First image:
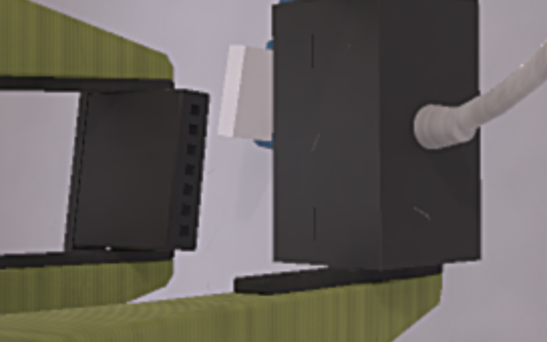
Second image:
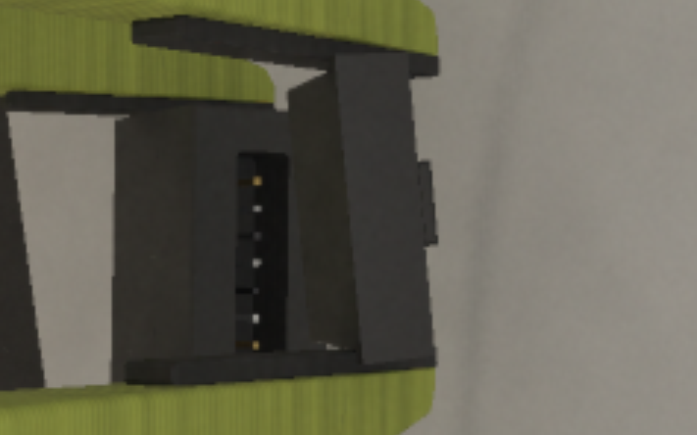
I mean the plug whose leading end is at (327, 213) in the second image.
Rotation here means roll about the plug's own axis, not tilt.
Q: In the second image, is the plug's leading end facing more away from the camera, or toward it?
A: away

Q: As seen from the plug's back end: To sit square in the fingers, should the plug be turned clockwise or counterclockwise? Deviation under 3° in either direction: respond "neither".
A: clockwise

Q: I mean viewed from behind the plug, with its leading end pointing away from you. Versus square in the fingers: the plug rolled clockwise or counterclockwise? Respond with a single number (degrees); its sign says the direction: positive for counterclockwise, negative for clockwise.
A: 5.9

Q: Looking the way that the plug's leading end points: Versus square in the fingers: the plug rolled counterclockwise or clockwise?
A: counterclockwise

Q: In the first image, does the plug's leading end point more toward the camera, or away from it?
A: toward
